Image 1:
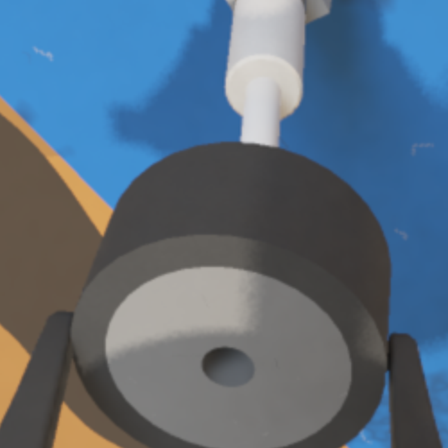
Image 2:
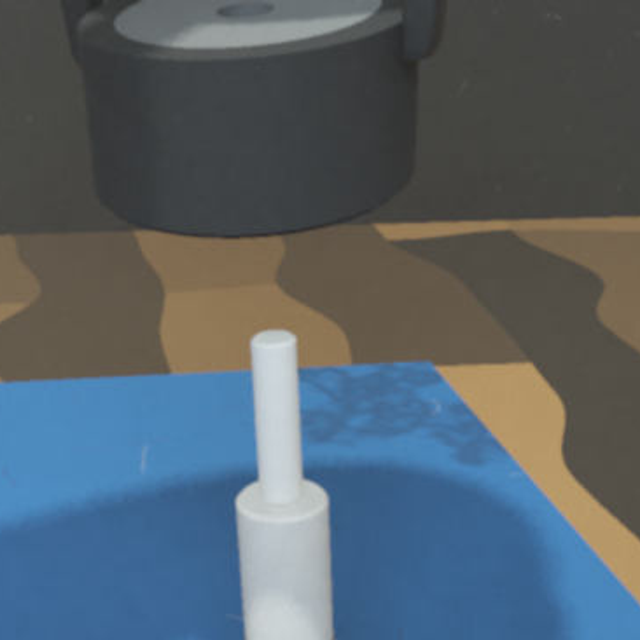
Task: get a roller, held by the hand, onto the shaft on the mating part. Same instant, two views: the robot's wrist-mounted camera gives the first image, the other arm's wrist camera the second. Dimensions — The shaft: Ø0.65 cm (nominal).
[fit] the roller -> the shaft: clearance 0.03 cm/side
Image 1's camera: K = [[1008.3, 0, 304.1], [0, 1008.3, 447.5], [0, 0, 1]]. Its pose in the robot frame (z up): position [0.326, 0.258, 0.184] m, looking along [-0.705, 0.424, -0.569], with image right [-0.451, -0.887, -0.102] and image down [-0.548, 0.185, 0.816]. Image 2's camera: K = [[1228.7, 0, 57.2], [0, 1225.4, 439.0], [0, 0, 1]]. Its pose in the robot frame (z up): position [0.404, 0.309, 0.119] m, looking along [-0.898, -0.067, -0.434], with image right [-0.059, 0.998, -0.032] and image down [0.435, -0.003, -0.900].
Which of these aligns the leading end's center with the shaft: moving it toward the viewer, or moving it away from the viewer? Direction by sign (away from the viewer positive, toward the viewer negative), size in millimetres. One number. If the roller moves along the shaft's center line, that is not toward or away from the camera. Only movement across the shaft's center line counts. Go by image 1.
4

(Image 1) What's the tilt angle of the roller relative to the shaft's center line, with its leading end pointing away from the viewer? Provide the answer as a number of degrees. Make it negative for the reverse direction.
5

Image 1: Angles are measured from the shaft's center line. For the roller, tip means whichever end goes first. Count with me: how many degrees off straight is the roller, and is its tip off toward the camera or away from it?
5 degrees, away from the camera.
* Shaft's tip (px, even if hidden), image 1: (256, 184)
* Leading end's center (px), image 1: (248, 267)
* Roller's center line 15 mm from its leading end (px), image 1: (235, 333)
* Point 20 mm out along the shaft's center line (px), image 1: (250, 267)
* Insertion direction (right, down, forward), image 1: [0.02, -0.80, 0.61]
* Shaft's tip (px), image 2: (273, 337)
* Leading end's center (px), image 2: (250, 176)
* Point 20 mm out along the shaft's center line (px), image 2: (266, 202)
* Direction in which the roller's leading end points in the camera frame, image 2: [0.11, 0.84, 0.53]
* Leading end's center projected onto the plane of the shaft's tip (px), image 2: (260, 348)
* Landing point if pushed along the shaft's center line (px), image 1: (257, 162)

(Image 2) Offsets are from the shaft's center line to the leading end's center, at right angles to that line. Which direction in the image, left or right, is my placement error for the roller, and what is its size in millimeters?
Left, 2 mm

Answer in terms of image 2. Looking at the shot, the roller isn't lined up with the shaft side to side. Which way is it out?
Left
